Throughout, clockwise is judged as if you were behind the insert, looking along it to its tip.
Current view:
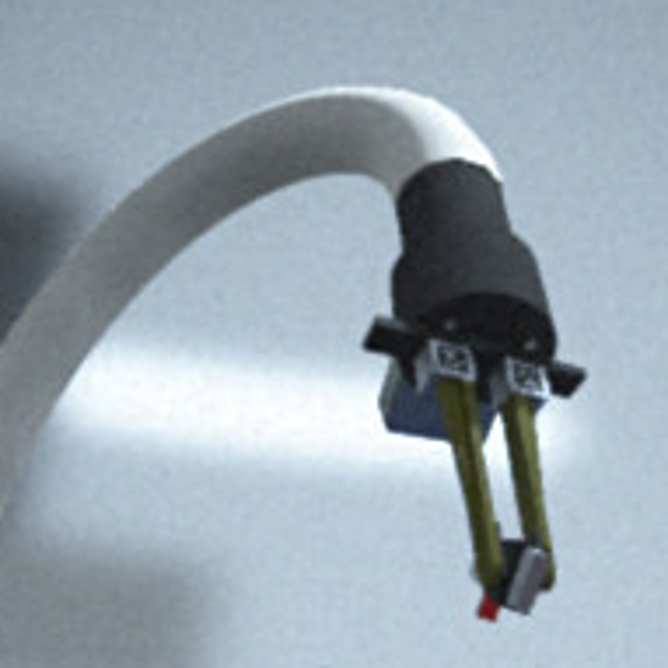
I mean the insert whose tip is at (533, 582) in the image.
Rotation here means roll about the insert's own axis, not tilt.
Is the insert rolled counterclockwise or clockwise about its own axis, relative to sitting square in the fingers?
Counterclockwise
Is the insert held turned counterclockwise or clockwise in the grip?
Counterclockwise
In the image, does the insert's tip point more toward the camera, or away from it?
Toward
